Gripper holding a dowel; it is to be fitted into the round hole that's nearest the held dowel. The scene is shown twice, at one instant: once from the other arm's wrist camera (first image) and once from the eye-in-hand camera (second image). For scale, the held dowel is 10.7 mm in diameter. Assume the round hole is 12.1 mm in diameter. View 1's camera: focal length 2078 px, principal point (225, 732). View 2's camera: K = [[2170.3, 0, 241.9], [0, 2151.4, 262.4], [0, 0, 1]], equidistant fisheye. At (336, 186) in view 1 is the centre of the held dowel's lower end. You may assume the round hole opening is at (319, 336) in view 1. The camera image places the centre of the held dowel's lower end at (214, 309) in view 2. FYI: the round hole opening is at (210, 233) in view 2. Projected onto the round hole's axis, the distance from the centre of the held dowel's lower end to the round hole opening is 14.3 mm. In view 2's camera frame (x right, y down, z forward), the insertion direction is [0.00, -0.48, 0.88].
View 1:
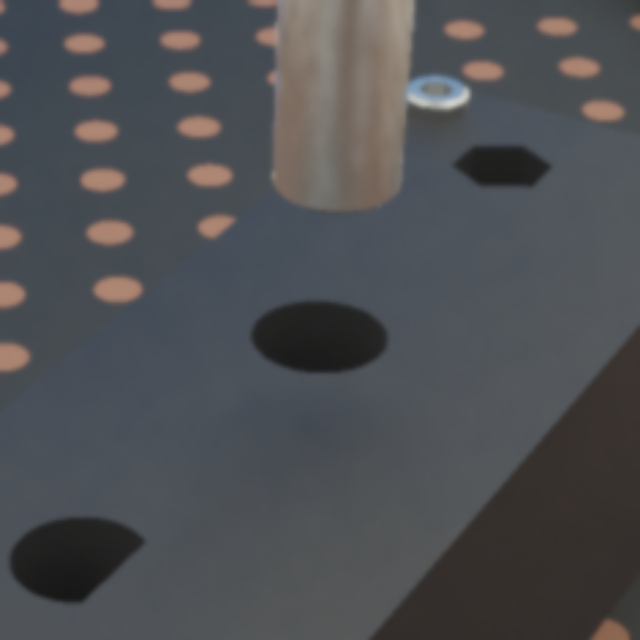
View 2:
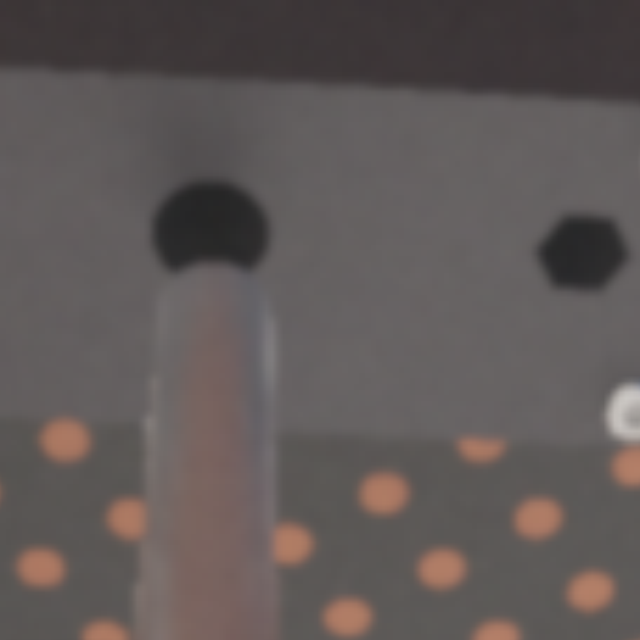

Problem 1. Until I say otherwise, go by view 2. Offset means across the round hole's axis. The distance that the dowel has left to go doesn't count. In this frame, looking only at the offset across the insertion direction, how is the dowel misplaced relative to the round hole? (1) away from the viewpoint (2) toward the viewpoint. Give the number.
1
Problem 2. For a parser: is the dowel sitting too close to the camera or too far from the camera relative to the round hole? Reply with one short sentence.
It is too far from the camera.
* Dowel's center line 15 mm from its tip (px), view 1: (345, 12)
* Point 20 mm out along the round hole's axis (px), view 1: (329, 123)
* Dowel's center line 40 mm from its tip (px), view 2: (208, 557)
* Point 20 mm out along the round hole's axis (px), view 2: (207, 333)
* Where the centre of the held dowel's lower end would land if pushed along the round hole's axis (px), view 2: (215, 239)
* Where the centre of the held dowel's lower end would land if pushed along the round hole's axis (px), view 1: (329, 335)
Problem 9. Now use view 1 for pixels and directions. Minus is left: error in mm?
0.9 mm
